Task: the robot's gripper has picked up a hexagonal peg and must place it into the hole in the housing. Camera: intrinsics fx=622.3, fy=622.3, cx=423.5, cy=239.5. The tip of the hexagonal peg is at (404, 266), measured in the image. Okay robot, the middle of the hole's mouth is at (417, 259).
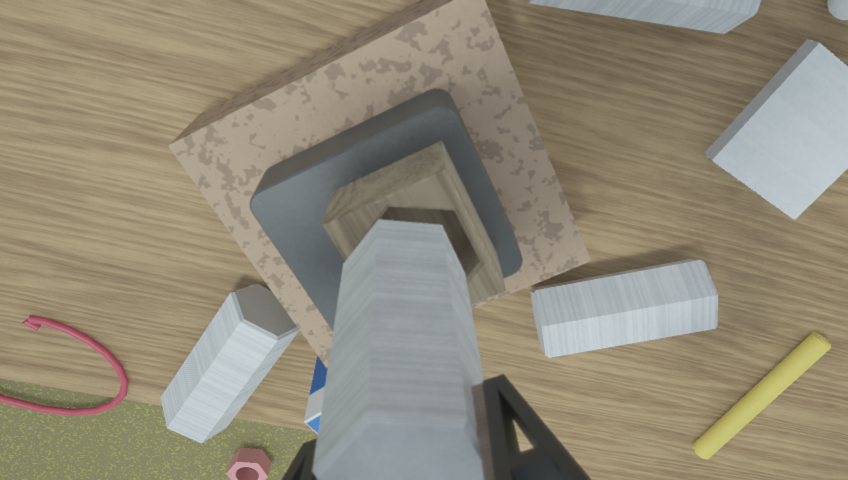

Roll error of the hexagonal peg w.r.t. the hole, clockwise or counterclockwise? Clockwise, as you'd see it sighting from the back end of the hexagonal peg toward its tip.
Clockwise
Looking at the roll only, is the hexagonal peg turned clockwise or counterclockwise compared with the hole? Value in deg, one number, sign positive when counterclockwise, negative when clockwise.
-2
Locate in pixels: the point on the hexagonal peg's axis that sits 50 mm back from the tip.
(407, 419)
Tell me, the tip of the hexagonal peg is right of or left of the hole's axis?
Left
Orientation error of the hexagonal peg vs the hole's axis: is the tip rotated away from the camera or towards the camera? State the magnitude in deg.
Towards, 1°
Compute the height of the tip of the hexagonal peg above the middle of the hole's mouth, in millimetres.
6 mm
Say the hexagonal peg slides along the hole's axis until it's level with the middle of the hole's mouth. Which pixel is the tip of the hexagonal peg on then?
(404, 254)
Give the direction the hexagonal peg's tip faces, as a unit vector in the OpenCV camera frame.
[-0.04, -0.48, 0.87]
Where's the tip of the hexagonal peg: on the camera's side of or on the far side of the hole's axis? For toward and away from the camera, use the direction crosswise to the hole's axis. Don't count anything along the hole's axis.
Camera's side
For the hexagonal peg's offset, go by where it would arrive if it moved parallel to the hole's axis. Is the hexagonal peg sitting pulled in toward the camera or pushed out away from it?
Pulled in toward the camera, 1 mm.
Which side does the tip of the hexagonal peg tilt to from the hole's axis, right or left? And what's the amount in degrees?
Left, 1°
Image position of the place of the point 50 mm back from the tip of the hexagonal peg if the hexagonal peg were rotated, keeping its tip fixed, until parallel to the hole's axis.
(403, 416)
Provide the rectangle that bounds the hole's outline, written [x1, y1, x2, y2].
[357, 208, 477, 306]
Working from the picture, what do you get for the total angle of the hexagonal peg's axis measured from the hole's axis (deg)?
1°
